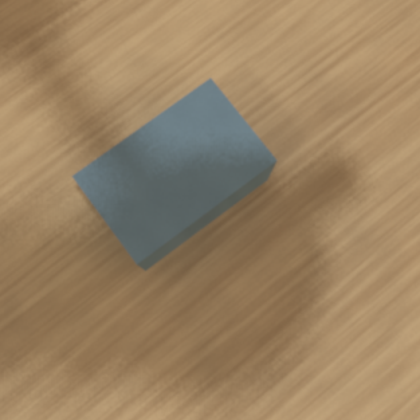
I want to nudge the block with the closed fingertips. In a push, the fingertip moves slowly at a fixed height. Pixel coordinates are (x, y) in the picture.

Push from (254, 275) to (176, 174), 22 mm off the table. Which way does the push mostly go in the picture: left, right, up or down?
up

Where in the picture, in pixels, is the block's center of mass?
(176, 178)

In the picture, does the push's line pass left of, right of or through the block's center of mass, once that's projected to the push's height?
Through it

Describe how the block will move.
It slides along with almost no turn.
